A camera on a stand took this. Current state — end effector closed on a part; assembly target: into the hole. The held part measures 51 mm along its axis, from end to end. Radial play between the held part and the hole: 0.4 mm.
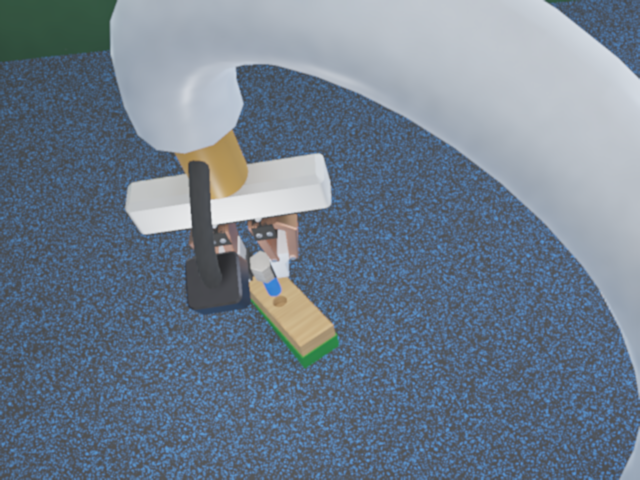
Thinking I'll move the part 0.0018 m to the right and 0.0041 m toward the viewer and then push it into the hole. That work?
No. That move goes the wrong way. Tilt the part's tail end 6 degrees to the right and 9 degrees away from the viewer, pivoting on its tip. Move the part 0.0018 m to the right and 0.0041 m away from the viewer. Then guide it straight in.
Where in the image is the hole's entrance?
[279, 301]
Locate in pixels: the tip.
[274, 291]
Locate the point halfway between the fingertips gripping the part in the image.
[263, 267]
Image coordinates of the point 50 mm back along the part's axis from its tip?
[260, 261]
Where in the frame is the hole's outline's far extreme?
[278, 295]
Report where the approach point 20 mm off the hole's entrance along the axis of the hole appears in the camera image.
[276, 287]
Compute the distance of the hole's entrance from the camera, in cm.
68.7 cm
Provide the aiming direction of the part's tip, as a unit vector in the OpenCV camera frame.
[0.19, 0.55, 0.82]
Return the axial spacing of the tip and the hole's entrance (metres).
0.0201 m
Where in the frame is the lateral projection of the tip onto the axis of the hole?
[275, 287]
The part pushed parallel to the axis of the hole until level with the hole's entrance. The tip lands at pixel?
[278, 305]
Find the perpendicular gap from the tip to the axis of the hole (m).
0.0045 m
